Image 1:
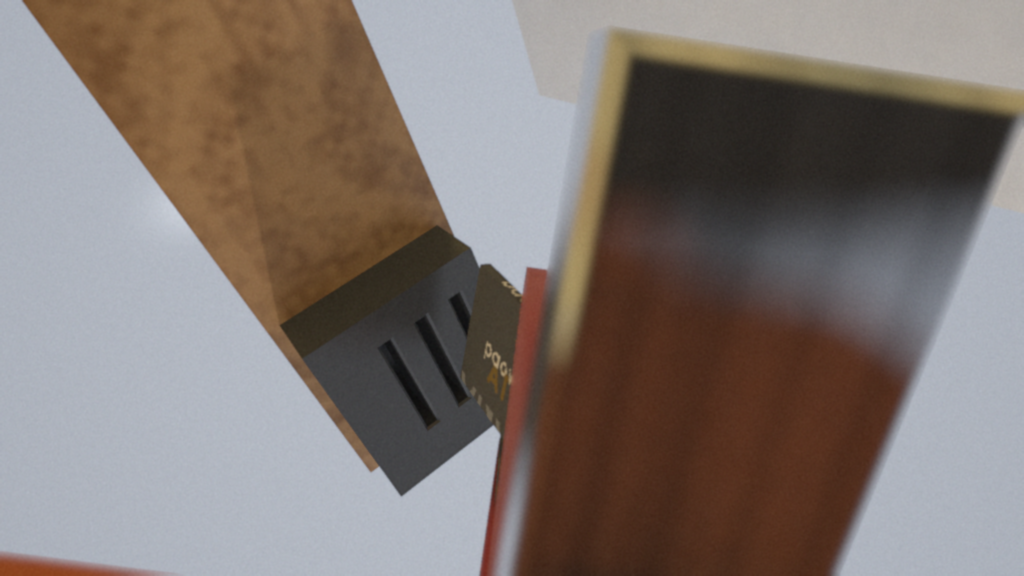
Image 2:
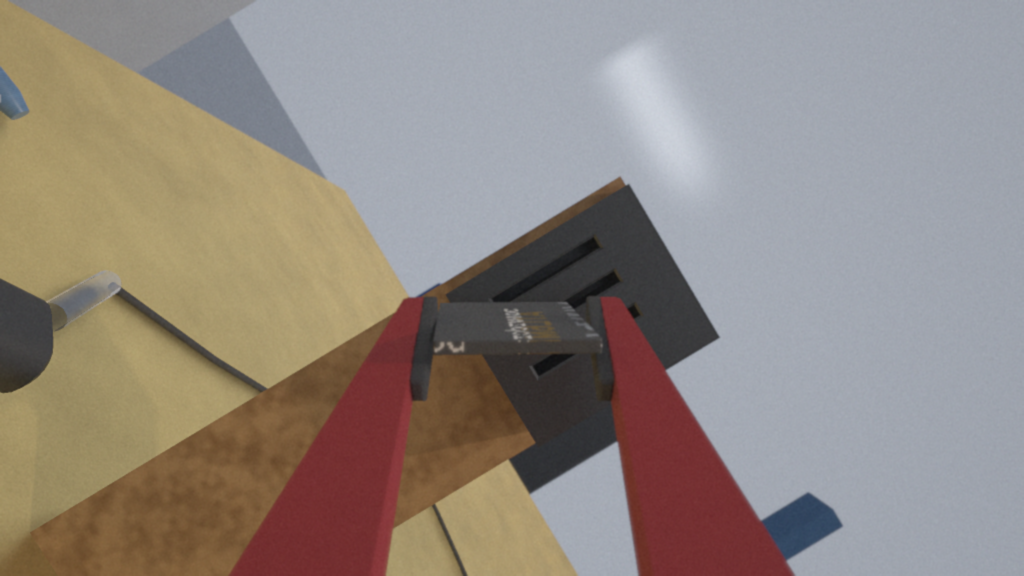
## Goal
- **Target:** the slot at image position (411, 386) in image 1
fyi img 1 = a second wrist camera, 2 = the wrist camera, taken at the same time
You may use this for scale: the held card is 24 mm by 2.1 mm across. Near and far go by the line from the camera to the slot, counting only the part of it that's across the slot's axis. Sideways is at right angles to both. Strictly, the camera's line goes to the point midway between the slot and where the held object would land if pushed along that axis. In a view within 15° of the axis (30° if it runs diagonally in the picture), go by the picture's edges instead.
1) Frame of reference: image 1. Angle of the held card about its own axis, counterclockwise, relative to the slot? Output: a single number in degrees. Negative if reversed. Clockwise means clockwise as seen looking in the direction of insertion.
-31
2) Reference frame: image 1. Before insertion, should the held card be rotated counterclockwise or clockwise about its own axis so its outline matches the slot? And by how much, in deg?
Counterclockwise, 31°
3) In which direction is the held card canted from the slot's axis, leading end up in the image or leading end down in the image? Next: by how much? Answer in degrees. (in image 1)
Up, 7°
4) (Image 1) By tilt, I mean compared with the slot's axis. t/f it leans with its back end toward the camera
true
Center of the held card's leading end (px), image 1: [474, 322]
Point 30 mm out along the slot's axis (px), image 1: [491, 477]
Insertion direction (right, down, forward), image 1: [-0.55, -0.38, 0.74]
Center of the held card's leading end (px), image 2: [503, 307]
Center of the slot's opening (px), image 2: [586, 340]
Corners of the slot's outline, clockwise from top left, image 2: [532, 366], [634, 304], [641, 315], [538, 377]
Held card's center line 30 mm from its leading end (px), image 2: [517, 344]
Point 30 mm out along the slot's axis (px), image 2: [612, 362]
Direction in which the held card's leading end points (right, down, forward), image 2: [-0.08, -0.15, 0.99]
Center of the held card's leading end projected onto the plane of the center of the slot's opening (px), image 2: [503, 305]
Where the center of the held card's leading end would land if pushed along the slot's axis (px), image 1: [453, 304]
